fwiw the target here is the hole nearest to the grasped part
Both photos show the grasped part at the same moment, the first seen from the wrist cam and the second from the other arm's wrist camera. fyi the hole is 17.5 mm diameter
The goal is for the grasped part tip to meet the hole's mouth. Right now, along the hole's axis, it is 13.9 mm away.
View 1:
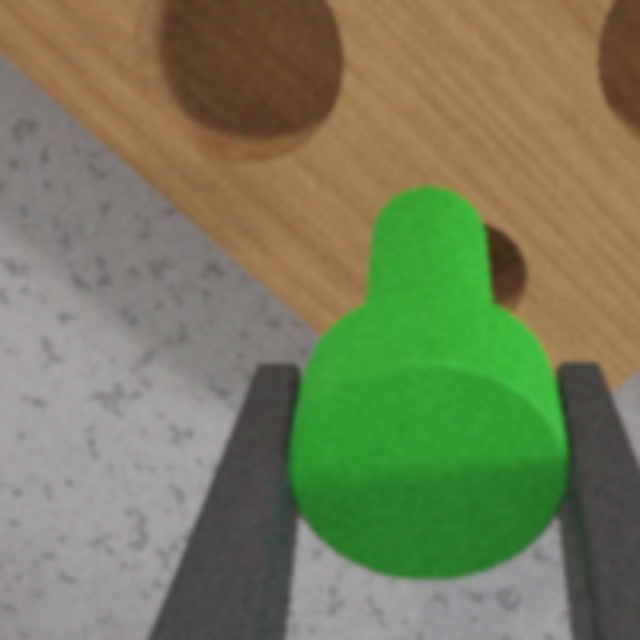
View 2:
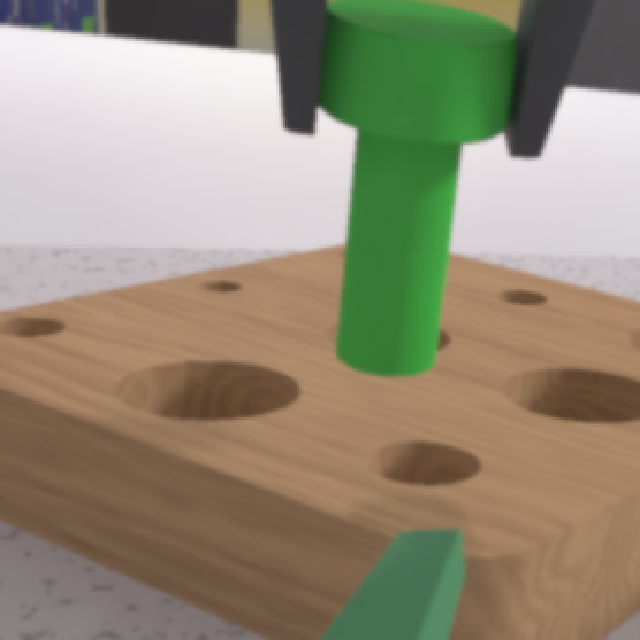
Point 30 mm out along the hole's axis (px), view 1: [468, 358]
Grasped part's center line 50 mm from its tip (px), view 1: [428, 462]
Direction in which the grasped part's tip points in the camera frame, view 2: [-0.19, 0.89, 0.41]
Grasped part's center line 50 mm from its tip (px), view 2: [420, 39]
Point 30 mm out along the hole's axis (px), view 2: [436, 274]
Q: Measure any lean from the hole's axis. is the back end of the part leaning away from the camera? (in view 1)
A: yes
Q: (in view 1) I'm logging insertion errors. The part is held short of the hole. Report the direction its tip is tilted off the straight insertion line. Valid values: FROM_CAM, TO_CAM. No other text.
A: TO_CAM
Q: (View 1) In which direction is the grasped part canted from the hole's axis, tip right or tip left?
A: Left
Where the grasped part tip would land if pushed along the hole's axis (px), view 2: [381, 437]
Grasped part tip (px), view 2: [385, 355]
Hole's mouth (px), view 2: [424, 462]
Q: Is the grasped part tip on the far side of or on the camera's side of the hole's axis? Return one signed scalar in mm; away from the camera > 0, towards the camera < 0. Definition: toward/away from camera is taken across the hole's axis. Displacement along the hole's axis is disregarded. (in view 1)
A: -10
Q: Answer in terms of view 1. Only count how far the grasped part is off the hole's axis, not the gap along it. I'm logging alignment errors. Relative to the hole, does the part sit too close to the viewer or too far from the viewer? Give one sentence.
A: It sits too close to the viewer.
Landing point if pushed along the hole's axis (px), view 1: [431, 209]
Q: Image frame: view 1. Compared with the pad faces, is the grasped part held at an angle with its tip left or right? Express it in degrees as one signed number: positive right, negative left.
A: 0
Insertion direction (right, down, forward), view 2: [-0.12, 0.95, 0.30]
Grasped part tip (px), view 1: [427, 239]
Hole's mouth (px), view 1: [469, 277]
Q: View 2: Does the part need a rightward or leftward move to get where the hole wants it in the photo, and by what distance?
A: Rightward, 7 mm
